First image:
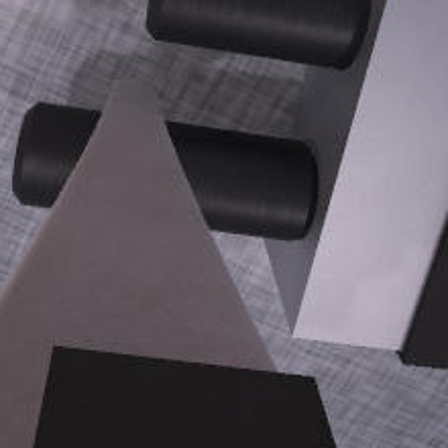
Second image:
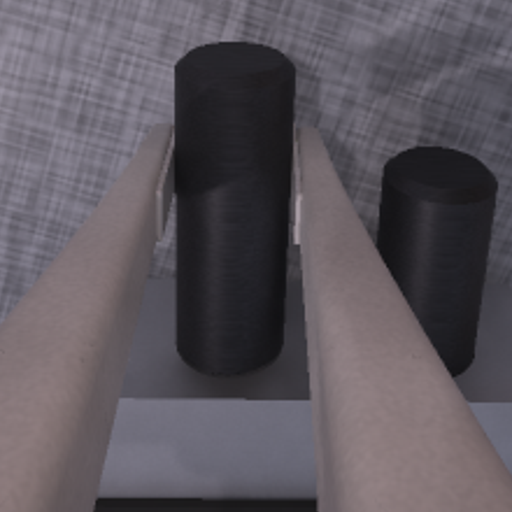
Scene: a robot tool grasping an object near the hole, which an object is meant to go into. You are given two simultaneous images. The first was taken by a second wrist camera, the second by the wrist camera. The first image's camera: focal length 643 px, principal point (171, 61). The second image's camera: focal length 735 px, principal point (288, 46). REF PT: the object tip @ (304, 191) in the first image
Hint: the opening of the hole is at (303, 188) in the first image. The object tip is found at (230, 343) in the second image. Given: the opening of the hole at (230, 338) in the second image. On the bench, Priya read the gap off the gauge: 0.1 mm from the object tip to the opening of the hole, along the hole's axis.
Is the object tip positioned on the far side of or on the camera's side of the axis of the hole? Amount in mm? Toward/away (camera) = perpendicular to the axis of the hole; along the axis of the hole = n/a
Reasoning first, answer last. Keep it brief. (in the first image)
The first image: tip at (304, 191), hole at (303, 188)
The second image: tip at (230, 343), hole at (230, 338)
Let g be the gap along the axis, d the offset away from the first image's camera, and s the offset downward in the first image
s ≈ 0.7 mm
In the first image it looks -0.3 mm out along the axis: 0.95 g + 0.3 d = -0.3
In the second image it looks 0.0 mm across the axis (right is positive): -0.43 d - 0.91 s = 0.0
Solving: g = 0.2 mm, d = -1.5 mm
Answer: Camera's side, 1.5 mm
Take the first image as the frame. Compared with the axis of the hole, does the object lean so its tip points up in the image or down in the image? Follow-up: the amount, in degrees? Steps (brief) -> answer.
Tip at (304, 191)
50 mm back along its center line: (72, 158)
If it were straight, that would be at (72, 158)
The difference has a component of 0.0 px down in the image
At about 4.86 px/mm, that's 0.0 / 4.86 = 0.0 mm
Its rear end leans asin(0.0 / 50) = 0° that way
Answer: 0°
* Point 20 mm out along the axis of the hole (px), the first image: (213, 175)
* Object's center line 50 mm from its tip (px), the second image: (234, 113)
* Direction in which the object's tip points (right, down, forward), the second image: [-0.04, 0.95, 0.31]
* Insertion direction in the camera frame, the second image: [-0.04, 0.95, 0.31]
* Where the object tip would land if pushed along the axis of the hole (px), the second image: (230, 344)
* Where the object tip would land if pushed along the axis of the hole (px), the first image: (305, 191)
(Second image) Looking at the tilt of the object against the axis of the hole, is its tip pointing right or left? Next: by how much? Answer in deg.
0°
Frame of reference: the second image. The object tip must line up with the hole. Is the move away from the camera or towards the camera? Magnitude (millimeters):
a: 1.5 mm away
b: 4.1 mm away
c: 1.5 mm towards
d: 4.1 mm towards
a
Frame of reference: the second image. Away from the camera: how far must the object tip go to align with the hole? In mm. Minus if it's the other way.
1.5
